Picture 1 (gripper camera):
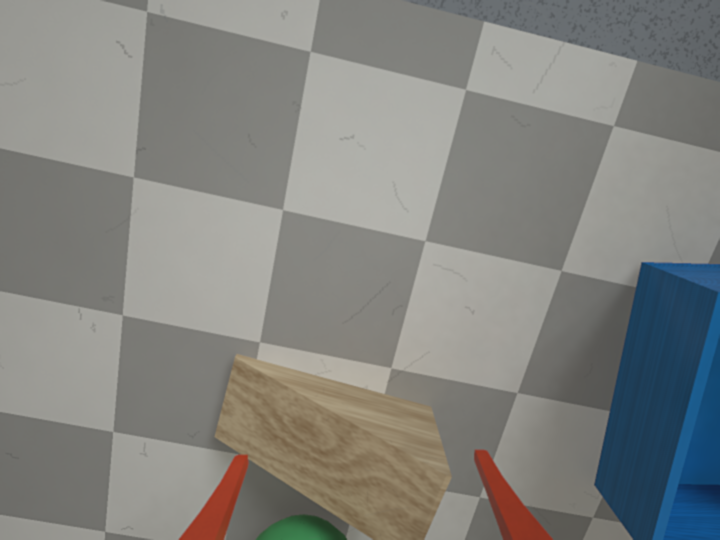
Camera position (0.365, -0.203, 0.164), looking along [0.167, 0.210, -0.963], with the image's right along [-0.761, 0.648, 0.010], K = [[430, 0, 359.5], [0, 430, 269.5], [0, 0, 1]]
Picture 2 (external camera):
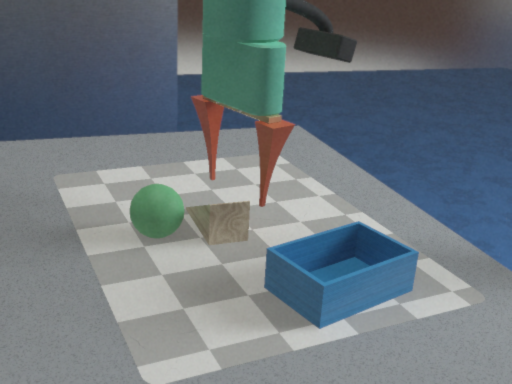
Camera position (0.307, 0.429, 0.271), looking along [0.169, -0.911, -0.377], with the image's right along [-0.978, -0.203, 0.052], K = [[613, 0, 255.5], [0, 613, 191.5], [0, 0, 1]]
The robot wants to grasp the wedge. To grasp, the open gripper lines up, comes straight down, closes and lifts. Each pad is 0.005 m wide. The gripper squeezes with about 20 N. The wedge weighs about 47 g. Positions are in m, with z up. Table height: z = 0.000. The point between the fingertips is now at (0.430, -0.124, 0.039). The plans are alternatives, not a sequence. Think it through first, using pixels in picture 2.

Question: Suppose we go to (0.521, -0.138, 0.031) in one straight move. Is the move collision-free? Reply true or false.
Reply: Path of the gripper's tip: (236, 192) to (154, 184)
Height above the table: 0.039 m to 0.031 m
After 0.010 m, a finger hits the wedge at (249, 205).
Answer: false

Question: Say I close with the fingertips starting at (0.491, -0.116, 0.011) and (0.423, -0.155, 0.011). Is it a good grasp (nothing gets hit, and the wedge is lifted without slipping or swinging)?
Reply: Open fingertips: (175, 213) and (248, 206)
Their height above the table: 0.011 m
Way in: clear.
The fingers overlap it by 0.008 m from their tips.
Width at the pads: 0.039 m
Once gripped, the pads press on it head-on.
Weight: about 47 g
Center of mass: (219, 216), 0.025 m horizontally from the middle of where it's gripped
The pads can hold that.
Answer: Yes.
